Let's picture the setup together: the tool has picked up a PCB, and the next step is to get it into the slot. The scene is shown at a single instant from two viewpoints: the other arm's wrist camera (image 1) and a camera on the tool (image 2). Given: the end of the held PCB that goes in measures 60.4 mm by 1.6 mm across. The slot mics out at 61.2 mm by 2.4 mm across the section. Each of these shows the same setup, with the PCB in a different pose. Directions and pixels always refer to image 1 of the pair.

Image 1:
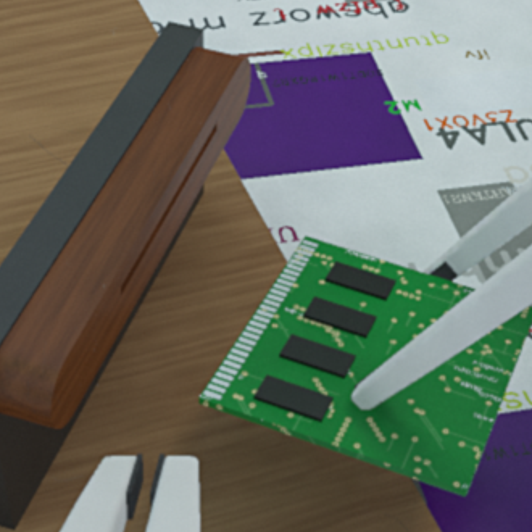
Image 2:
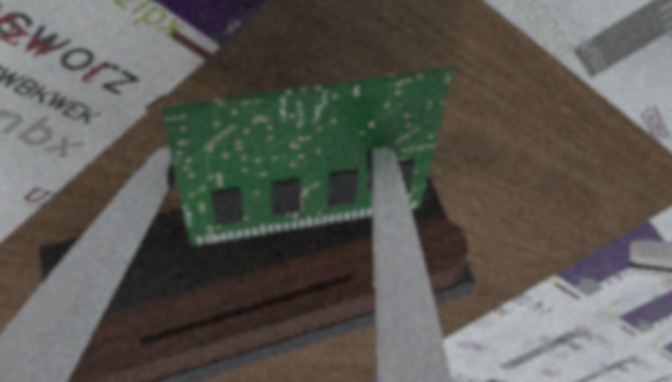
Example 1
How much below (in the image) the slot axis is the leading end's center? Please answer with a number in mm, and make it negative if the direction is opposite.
+19.0

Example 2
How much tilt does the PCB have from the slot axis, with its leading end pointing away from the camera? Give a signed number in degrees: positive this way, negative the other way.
+3

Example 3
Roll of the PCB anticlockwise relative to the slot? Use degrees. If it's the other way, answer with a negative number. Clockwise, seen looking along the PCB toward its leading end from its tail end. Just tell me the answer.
-5

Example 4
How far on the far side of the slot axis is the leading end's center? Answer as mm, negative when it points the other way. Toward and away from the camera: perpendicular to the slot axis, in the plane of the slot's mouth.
-10.3

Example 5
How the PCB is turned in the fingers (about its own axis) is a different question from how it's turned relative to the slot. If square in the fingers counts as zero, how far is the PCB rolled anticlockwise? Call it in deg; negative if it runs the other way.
+13

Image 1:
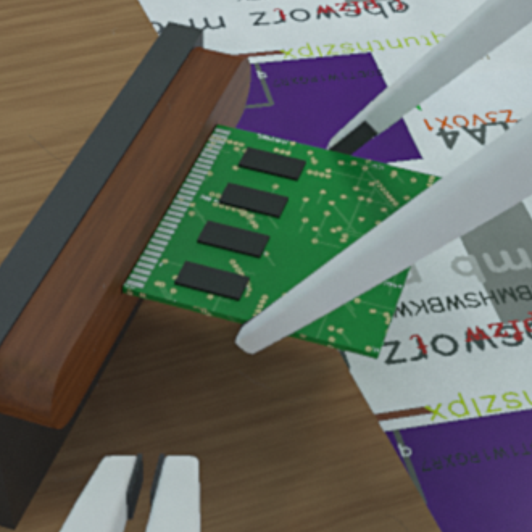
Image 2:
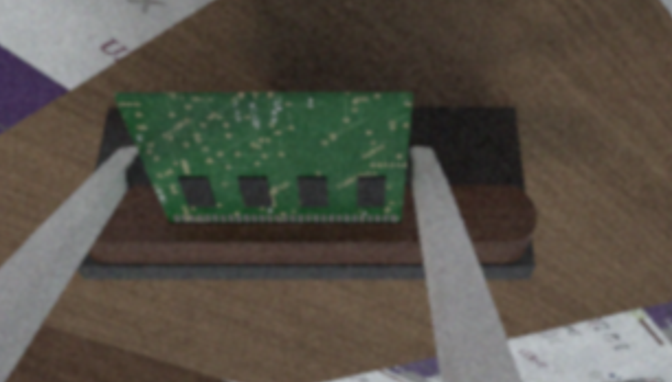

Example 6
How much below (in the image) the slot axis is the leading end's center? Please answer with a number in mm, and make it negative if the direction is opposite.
0.0

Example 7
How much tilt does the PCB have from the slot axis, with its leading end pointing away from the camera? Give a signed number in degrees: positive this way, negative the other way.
0

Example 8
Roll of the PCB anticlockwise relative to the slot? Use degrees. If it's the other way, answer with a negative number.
0

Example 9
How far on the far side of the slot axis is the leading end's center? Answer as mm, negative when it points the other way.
0.0

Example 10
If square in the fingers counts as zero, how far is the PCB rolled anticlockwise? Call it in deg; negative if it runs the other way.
0
